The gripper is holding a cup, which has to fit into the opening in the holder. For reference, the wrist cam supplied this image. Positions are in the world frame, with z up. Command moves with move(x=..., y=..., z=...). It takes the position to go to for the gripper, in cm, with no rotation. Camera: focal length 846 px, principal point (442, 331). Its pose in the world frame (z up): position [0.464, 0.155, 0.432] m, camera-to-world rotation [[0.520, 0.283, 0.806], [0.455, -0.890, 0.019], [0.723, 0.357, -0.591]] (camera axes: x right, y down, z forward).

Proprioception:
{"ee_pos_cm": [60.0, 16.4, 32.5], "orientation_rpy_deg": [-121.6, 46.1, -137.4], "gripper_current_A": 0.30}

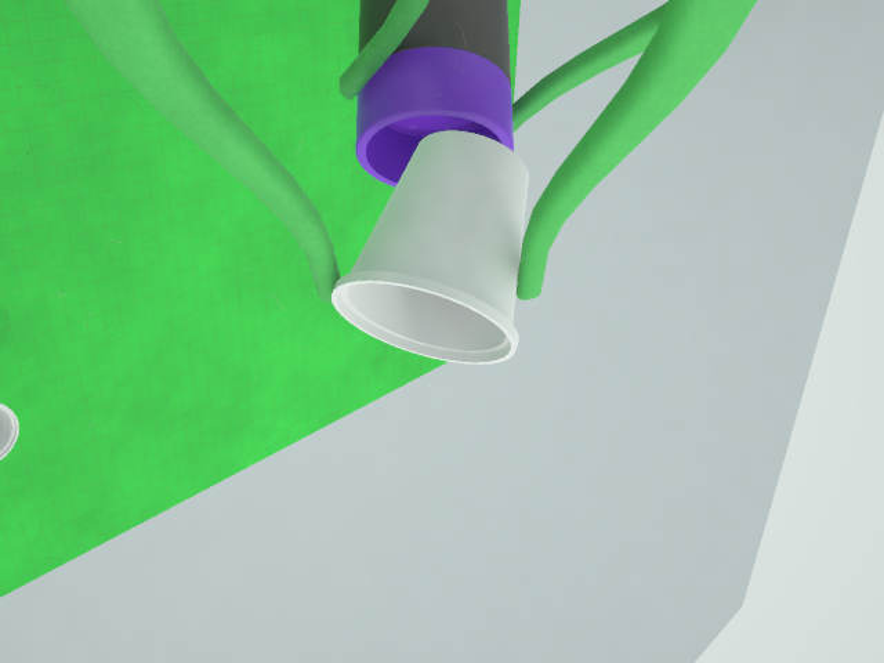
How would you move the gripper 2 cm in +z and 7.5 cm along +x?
move(x=67.5, y=16.4, z=34.5)
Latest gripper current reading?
0.30 A
